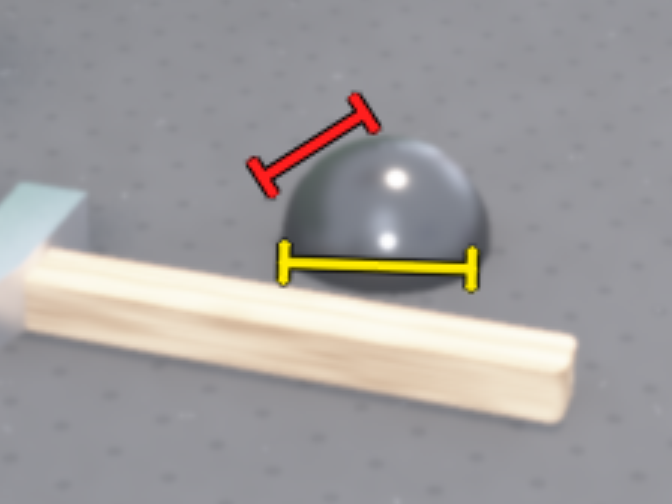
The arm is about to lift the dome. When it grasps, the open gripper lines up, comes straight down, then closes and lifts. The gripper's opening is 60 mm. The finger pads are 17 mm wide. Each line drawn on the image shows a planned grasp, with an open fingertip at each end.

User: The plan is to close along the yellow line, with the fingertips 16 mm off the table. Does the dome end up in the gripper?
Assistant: No
